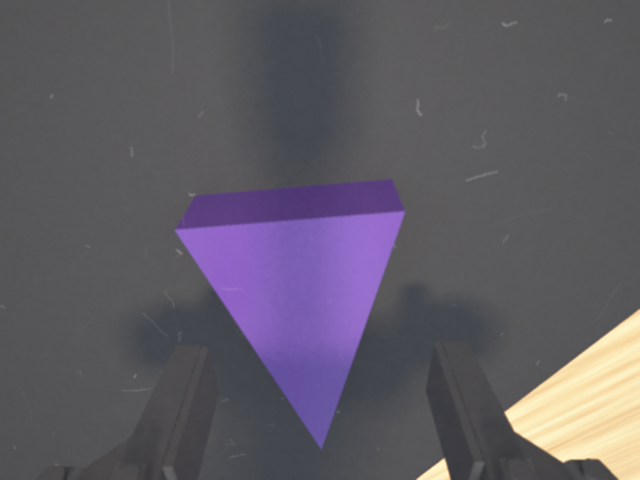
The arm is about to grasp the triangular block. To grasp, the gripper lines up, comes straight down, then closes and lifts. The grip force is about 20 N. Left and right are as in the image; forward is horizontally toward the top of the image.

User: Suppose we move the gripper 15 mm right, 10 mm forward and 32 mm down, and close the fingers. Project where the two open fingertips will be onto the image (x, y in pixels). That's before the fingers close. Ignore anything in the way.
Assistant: (272, 279) and (453, 276)

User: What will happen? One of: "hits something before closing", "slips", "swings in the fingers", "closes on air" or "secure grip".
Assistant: hits something before closing

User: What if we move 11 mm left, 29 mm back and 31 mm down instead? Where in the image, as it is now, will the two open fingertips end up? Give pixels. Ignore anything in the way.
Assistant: (214, 360) and (374, 358)

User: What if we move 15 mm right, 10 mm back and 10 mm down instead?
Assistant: (270, 367) and (463, 364)

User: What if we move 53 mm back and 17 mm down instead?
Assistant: (240, 429) and (401, 426)

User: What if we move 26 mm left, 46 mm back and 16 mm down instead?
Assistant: (172, 421) and (336, 419)

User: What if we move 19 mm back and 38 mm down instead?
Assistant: (241, 327) and (400, 325)

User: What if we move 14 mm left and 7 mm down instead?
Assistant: (174, 352) and (378, 349)
